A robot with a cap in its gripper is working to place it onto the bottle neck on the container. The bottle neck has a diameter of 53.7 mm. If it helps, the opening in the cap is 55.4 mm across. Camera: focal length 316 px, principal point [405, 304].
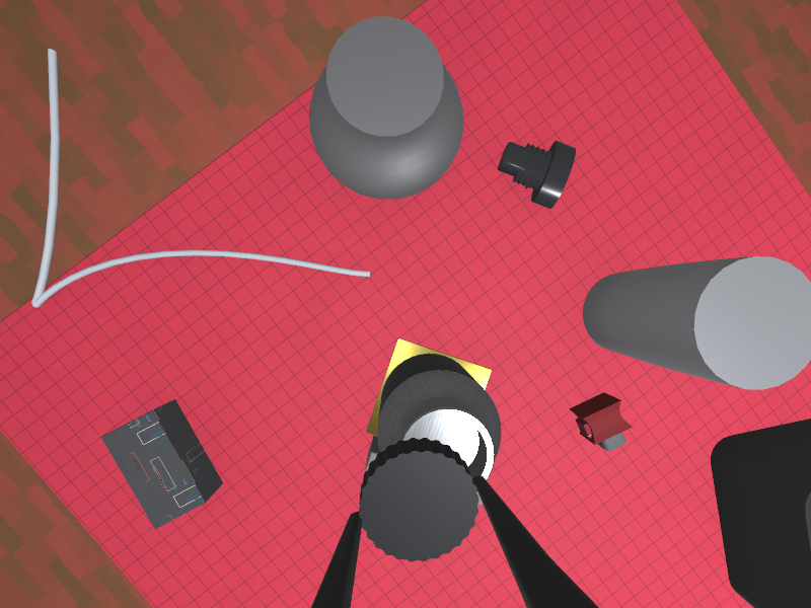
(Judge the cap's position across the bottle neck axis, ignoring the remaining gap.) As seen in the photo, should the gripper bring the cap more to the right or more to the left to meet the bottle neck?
It should bring it more to the right.
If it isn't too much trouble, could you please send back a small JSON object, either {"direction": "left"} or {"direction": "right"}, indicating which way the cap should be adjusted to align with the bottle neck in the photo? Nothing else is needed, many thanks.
{"direction": "right"}
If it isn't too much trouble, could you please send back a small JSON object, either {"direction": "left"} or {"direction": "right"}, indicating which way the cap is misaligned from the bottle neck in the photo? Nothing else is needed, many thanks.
{"direction": "left"}
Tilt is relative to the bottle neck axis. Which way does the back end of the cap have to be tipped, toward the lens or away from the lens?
Toward the lens
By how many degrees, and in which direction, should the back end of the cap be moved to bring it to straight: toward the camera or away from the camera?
5°, toward the camera
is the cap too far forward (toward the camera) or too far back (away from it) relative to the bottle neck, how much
too far back, 12 mm
